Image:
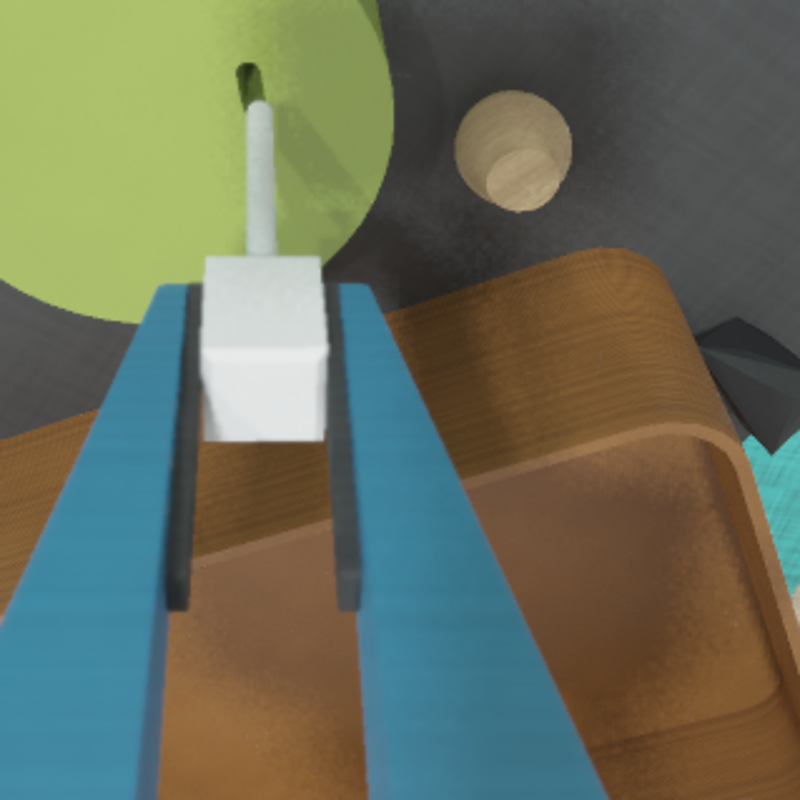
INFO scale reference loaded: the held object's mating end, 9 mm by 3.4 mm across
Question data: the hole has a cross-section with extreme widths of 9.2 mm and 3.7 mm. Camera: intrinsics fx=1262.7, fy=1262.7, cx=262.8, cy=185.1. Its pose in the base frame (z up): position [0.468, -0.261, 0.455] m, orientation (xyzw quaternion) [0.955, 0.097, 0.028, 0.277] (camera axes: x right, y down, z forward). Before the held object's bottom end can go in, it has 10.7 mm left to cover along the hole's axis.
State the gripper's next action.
Twist the held object 10° counterclockwise, as seen from its back end. Shift the held object 1.2 mm left. Then slide it straight in.
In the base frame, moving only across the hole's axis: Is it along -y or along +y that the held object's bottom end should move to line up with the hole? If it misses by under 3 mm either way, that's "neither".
neither
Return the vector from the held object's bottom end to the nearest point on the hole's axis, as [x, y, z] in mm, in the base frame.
[-1.3, 0.1, 0.0]
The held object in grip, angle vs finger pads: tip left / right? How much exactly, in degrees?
1° left
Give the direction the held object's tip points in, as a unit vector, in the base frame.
[-0.01, 0.00, -1.00]
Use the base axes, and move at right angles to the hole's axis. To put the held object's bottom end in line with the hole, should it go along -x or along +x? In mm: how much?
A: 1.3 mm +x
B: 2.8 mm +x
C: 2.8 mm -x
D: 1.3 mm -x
D
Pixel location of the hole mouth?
[251, 89]
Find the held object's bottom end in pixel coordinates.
[259, 128]
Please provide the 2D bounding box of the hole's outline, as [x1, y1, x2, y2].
[235, 62, 266, 116]
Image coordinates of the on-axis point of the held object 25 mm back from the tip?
[261, 228]
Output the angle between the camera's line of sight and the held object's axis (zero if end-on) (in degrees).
30
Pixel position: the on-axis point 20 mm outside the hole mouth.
[250, 160]
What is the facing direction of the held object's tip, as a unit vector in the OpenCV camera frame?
[-0.01, -0.53, 0.84]
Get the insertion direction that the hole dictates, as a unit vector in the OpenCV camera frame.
[0.00, -0.54, 0.84]
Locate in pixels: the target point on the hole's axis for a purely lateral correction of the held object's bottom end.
[250, 125]
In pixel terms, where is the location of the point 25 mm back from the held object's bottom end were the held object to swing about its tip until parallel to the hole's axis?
[259, 228]
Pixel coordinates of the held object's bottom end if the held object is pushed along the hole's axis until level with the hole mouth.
[259, 92]
